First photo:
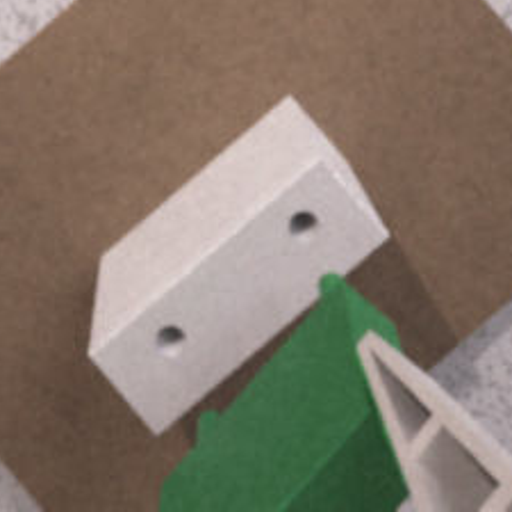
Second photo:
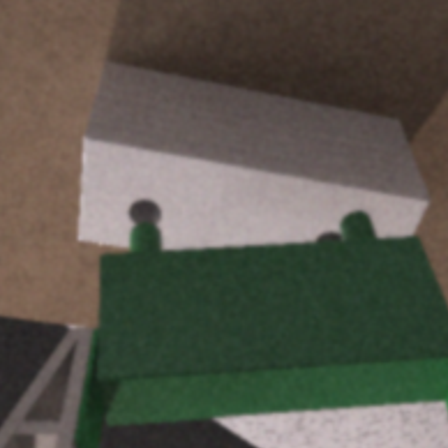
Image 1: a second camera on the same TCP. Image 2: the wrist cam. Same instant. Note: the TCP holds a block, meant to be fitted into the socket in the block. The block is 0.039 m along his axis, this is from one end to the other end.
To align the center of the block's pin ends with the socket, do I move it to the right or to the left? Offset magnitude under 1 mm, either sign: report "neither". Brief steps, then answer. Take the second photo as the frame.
Leading end at (251, 227), socket at (239, 229)
Gap along the axis ≈ 11.5 mm
Pushed straight in, it lands at (249, 193)
Its miss has a component of 11.4 px to the right
Scale that way ≈ 4.89 px/mm
Offset = 11.4 / 4.89 = 2.3 mm
Final answer: Left
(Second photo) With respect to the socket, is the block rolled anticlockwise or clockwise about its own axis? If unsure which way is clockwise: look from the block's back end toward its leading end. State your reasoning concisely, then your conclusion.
Across its leading end, its midline runs from (130, 233) to (369, 220)
Matched to the socket, that would run from (130, 214) to (363, 238)
So it's rolled about 11° anticlockwise
Final answer: Anticlockwise
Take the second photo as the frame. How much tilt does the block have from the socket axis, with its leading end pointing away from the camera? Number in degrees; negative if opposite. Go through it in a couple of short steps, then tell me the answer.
If it were straight, the block would be seen about 34° from end-on
It's seen about 40° from end-on
Its back end leans 40 - 34 = 6° further from the camera, so its leading end points nearer to the camera
Final answer: -6
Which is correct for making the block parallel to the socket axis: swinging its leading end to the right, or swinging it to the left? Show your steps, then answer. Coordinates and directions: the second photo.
Leading end at (251, 227)
30 mm back along its center line: (274, 347)
If it were straight, that would be at (258, 337)
The difference has a component of 15.7 px to the right
At about 6.29 px/mm, that's 15.7 / 6.29 = 2.5 mm
Its back end leans asin(2.5 / 30) = 5° that way, so its leading end points to the left
Final answer: Right
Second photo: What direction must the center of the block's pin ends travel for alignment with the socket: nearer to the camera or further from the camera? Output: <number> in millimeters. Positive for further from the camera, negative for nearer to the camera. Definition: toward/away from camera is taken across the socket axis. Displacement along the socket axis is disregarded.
+8.3
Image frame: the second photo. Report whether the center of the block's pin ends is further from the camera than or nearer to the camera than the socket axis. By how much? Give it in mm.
8.3 mm nearer
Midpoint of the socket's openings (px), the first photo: (237, 283)
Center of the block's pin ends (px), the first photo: (271, 354)
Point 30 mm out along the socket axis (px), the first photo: (257, 399)
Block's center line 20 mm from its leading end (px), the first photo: (277, 446)
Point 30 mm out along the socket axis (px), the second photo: (243, 327)
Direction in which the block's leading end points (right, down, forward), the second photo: [-0.09, -0.79, 0.60]
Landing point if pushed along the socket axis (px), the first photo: (262, 313)
